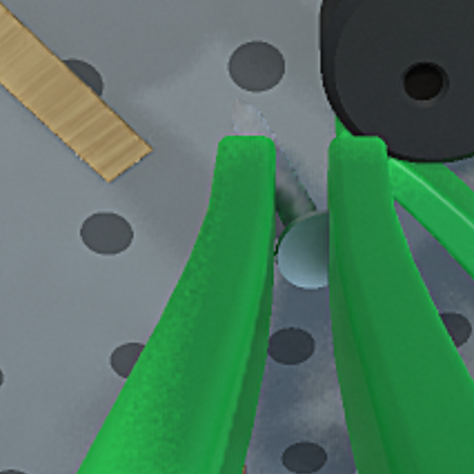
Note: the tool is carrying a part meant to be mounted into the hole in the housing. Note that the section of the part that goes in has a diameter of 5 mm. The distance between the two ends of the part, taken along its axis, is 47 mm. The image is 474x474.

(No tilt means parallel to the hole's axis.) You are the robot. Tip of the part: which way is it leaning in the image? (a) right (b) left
b

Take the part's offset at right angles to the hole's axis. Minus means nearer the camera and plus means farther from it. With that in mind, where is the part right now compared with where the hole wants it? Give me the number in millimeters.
-4 mm

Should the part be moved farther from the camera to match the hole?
Yes

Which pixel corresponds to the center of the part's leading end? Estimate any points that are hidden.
(236, 99)

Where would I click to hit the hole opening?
(423, 85)

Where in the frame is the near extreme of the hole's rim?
(423, 66)

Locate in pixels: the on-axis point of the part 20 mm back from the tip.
(265, 154)

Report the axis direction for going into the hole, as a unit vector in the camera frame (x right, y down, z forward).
[0.00, -0.44, 0.90]

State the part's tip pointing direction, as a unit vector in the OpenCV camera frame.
[-0.28, -0.41, 0.87]

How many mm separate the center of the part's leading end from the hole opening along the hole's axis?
10 mm

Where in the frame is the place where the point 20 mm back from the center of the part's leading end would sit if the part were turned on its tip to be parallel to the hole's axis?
(228, 157)

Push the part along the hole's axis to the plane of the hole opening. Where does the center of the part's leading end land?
(239, 74)
